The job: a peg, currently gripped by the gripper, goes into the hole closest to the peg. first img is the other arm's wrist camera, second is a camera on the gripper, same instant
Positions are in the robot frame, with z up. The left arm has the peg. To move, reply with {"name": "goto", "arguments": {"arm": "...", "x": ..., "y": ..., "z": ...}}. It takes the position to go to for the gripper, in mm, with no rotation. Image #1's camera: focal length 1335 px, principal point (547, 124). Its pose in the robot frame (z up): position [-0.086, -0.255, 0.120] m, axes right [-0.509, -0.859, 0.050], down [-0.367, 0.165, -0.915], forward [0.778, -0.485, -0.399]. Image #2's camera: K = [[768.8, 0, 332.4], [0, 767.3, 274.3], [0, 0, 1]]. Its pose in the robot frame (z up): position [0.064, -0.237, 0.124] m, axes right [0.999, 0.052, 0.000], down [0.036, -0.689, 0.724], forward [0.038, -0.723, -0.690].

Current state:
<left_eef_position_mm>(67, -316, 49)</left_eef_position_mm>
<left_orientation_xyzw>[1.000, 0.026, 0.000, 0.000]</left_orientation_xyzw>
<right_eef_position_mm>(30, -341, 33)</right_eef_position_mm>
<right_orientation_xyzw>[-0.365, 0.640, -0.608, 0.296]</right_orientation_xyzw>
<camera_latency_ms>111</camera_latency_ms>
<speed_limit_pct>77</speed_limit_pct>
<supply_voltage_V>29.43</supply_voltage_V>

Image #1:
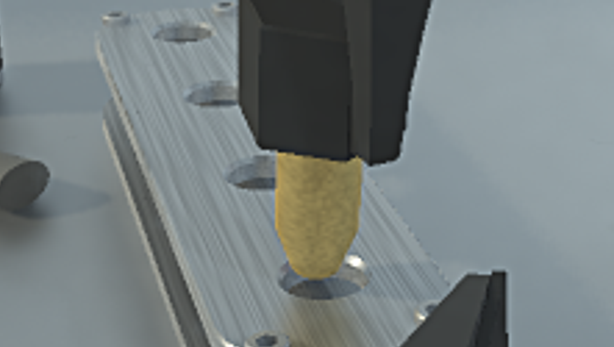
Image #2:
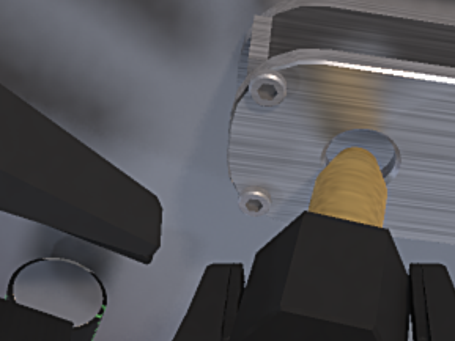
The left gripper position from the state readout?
(67, -316, 49)
